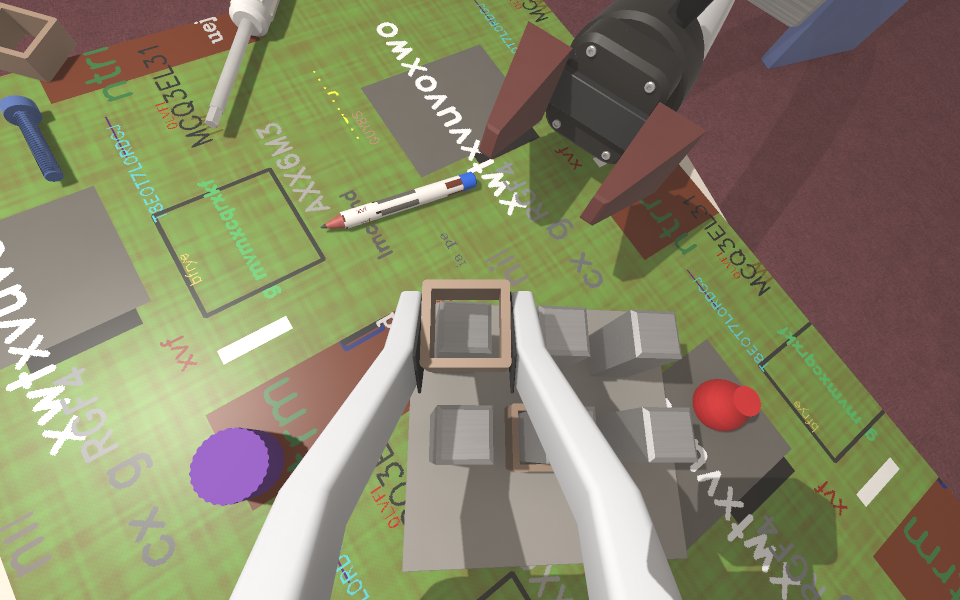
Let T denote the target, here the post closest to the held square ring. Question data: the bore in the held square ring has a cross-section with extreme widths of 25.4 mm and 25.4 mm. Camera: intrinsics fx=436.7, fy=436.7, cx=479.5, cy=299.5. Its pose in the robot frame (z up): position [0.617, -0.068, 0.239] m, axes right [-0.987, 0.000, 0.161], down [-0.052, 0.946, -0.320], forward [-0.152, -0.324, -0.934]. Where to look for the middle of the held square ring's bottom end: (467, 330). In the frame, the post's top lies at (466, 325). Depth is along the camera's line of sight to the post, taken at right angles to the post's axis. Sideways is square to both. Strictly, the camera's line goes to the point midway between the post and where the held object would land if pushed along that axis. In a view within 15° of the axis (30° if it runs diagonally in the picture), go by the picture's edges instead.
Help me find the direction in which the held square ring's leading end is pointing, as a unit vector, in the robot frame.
[-0.16, -0.08, -0.98]

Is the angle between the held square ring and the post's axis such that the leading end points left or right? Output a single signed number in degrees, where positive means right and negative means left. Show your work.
Leading end at (467, 330)
10 mm back along its center line: (466, 326)
If it were straight, that would be at (470, 324)
The difference has a component of 2.9 px left
At about 2.67 px/mm, that's 2.9 / 2.67 = 1.1 mm
Its upper end leans asin(1.1 / 10) = 6° that way, so its leading end points right
Final answer: +6

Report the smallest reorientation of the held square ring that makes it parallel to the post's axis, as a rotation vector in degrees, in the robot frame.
[5, -9, 0]

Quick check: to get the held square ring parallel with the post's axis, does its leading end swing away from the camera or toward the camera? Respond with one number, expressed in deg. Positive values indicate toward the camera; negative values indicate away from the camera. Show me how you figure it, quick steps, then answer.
Leading end at (467, 330)
10 mm back along its center line: (466, 326)
If it were straight, that would be at (470, 324)
The difference has a component of 3.6 px toward the camera
At about 2.56 px/mm, that's 3.6 / 2.56 = 1.4 mm
Its upper end leans asin(1.4 / 10) = 8° that way, so its leading end points away from the camera
Final answer: +8

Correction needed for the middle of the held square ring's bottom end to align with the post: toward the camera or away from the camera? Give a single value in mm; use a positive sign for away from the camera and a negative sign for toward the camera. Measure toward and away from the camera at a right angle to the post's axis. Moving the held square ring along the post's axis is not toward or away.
+5.7

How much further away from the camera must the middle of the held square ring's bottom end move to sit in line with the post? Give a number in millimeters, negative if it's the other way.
+5.7

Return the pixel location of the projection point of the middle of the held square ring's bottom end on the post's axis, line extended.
(470, 317)

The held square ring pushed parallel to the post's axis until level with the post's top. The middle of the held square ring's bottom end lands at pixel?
(463, 338)
